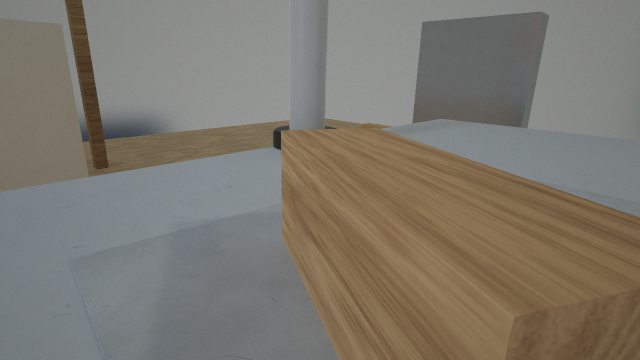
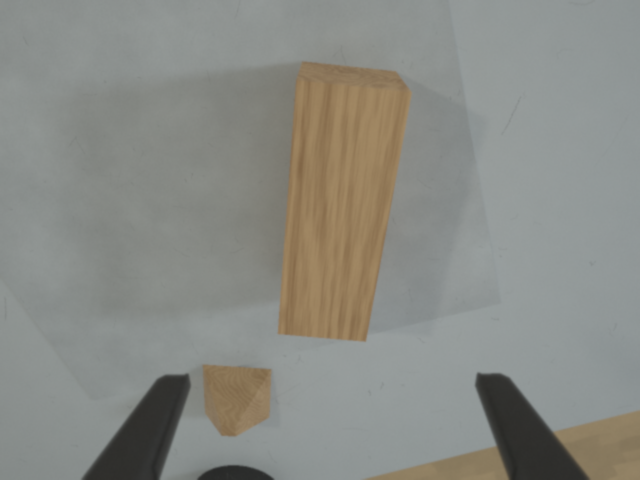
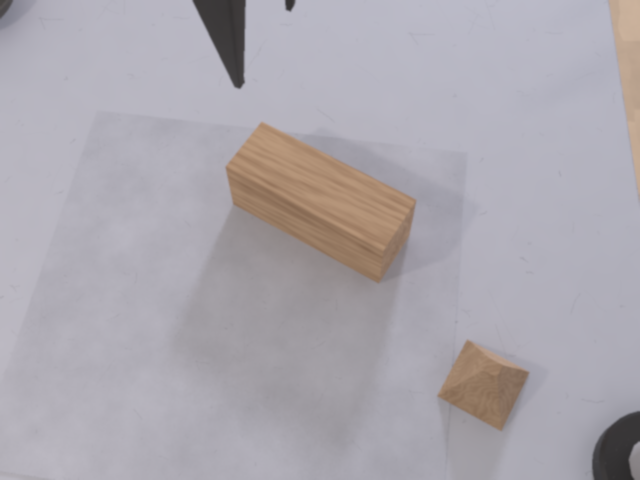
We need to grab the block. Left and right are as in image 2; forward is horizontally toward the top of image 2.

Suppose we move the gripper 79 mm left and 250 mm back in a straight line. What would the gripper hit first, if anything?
Nothing
